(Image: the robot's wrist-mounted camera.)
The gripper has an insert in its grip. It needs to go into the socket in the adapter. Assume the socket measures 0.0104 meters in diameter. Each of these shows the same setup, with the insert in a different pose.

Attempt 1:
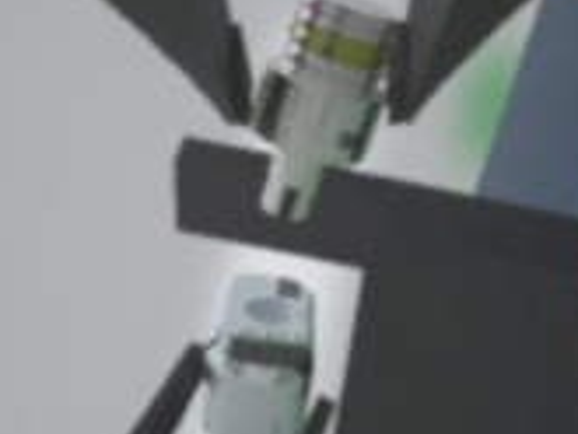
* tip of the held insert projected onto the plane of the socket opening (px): x=271, y=300
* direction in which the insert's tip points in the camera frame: [-0.31, 0.85, 0.42]

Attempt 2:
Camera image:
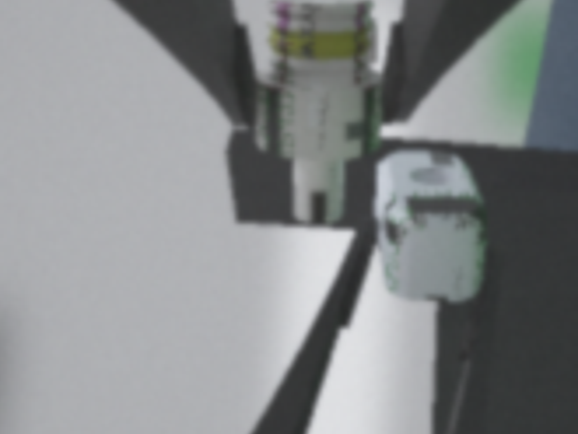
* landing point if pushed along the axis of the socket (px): x=318, y=215
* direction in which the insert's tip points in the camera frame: [-0.01, 0.90, 0.44]

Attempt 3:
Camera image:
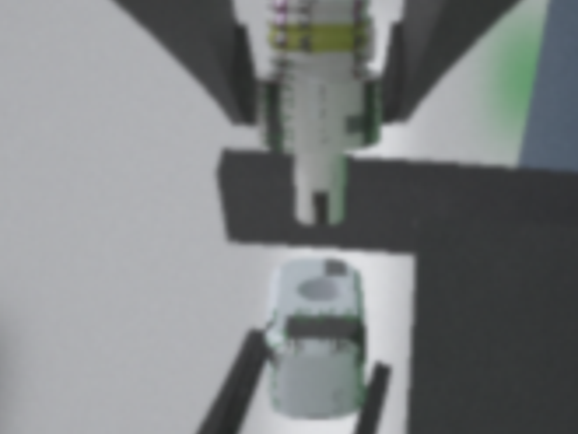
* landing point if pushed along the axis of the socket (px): x=321, y=314
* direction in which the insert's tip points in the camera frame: [0.01, 0.94, 0.35]

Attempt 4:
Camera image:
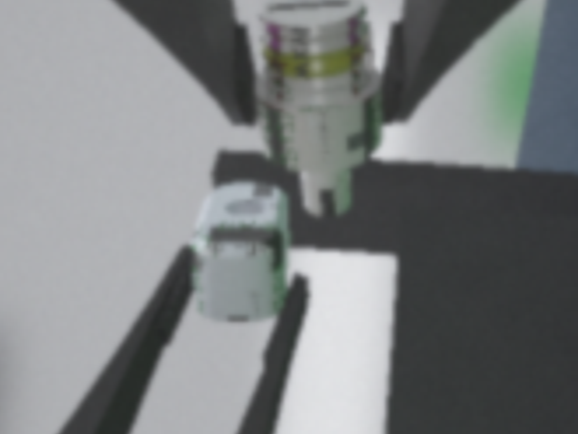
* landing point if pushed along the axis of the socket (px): x=328, y=257
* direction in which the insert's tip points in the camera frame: [0.07, 0.77, 0.63]

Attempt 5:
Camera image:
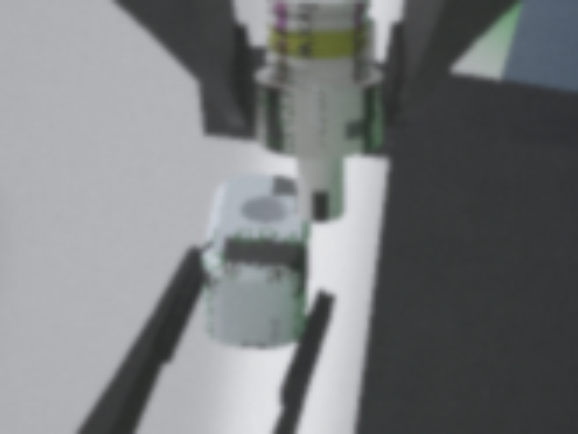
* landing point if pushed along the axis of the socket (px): x=319, y=231
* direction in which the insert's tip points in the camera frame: [0.01, 0.90, 0.43]

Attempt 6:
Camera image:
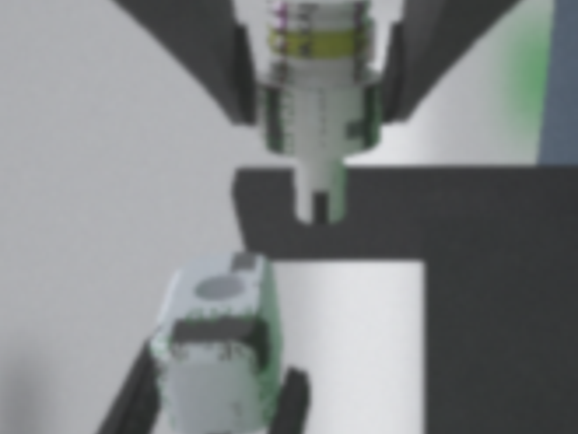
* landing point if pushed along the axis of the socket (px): x=324, y=252
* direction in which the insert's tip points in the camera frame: [0.01, 0.90, 0.43]

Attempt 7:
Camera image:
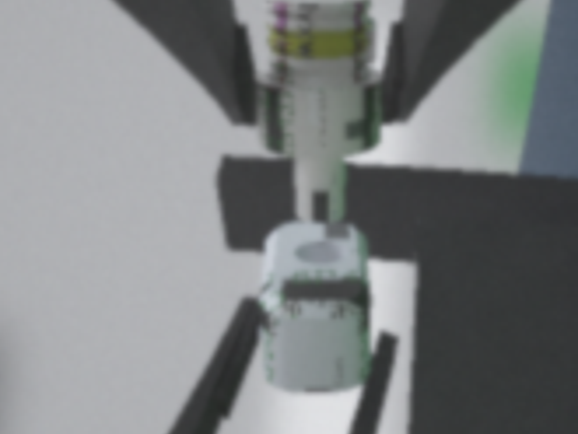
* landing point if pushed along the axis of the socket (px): x=320, y=252
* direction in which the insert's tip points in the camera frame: [0.01, 0.90, 0.43]

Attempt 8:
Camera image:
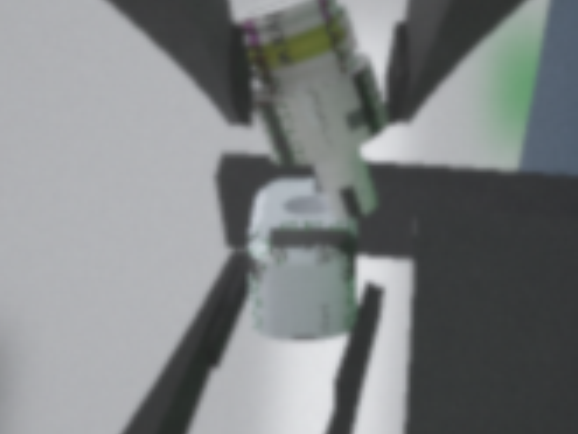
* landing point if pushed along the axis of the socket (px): x=354, y=220
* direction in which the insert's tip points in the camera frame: [0.31, 0.86, 0.41]
